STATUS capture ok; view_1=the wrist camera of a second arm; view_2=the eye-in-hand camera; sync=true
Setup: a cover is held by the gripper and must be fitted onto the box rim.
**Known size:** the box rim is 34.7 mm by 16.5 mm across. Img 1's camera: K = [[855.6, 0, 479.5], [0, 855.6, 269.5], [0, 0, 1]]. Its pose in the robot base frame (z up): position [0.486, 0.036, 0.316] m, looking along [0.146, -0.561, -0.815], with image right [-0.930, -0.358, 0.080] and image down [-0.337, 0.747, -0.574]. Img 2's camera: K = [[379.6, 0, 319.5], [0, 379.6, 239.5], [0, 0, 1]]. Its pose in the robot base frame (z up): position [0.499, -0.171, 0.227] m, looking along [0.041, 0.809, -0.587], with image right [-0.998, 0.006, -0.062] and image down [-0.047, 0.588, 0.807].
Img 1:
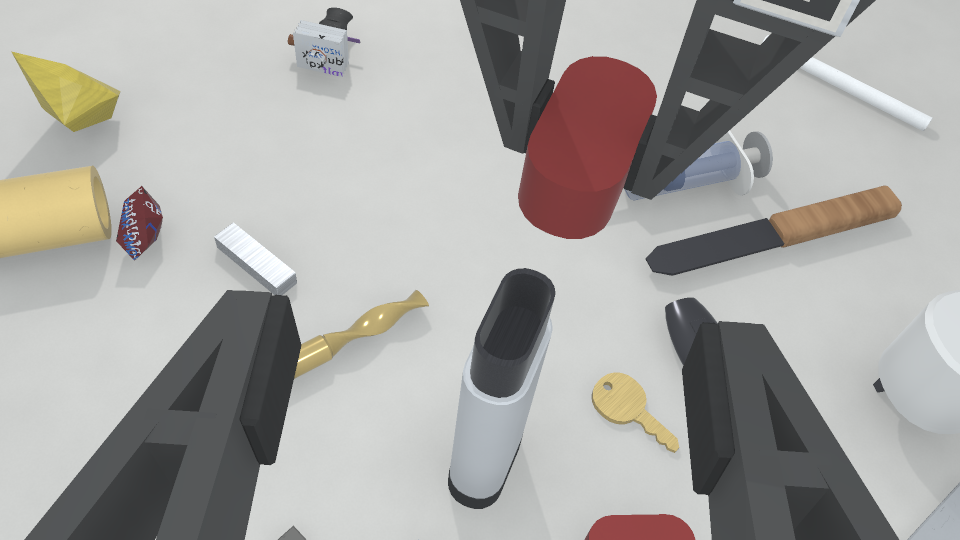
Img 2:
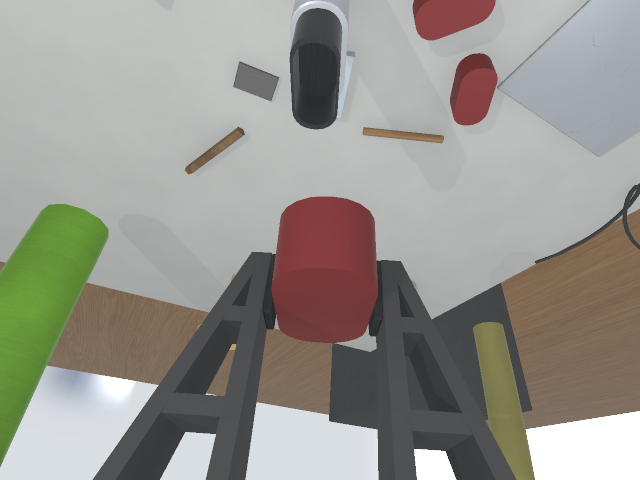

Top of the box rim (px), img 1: [516, 315]
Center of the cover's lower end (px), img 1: [579, 170]
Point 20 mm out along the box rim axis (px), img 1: [524, 276]
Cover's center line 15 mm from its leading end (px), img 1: [592, 125]
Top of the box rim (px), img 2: [314, 87]
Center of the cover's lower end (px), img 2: [325, 248]
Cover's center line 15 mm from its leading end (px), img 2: [323, 305]
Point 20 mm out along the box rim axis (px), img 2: [310, 124]
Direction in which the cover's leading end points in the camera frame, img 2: [0.04, -0.83, 0.56]
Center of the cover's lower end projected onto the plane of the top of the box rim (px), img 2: [336, 89]
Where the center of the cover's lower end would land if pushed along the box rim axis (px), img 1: [539, 325]
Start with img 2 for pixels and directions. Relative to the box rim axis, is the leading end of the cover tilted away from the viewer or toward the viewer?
Toward
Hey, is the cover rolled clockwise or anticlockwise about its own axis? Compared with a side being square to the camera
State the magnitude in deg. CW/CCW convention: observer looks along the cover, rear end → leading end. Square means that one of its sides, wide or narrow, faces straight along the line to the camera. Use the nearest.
Clockwise, 1 degree
